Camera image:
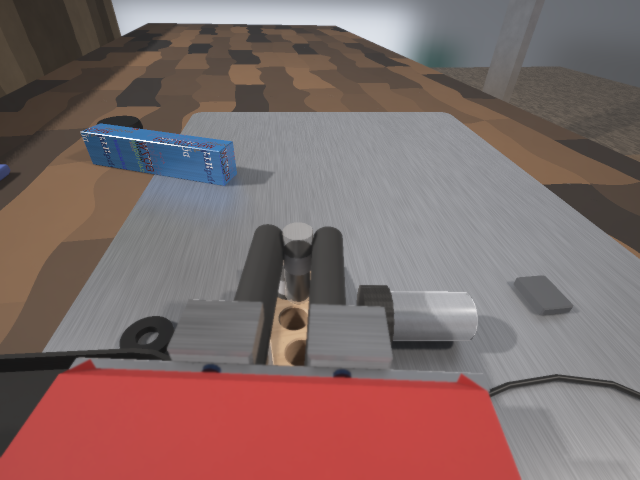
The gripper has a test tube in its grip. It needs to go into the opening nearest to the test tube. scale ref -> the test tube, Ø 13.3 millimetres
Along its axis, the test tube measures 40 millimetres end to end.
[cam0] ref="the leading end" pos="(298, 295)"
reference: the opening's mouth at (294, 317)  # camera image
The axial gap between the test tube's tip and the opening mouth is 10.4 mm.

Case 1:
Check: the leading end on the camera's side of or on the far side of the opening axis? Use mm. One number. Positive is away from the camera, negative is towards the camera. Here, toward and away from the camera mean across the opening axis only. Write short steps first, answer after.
Leading end at (298, 295), opening at (294, 317)
Gap along the axis ≈ 10.4 mm
Pushed straight in, it lands at (298, 309)
Its miss has a component of 8.3 px away from the camera
Scale that way ≈ 1.49 px/mm
Offset = 8.3 / 1.49 = 5.6 mm
Answer: 5.6

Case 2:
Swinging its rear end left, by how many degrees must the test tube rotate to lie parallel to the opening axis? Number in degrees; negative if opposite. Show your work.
Leading end at (298, 295)
30 mm back along its center line: (298, 249)
If it were straight, that would be at (298, 249)
The difference has a component of 0.0 px right
At about 2.2 px/mm, that's 0.0 / 2.2 = 0.0 mm
Its rear end leans asin(0.0 / 30) = 0° that way
Answer: 0

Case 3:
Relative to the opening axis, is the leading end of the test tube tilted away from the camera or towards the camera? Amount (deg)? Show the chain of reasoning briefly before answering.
If it were straight, the test tube would be seen about 43° from end-on
It's seen about 43° from end-on
Its rear end leans 43 - 43 = 0°
Answer: 0 degrees
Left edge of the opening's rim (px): (279, 318)
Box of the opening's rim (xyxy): [279, 306, 308, 329]
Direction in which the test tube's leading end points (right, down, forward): [-0.03, 0.80, 0.60]
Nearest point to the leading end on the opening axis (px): (293, 303)
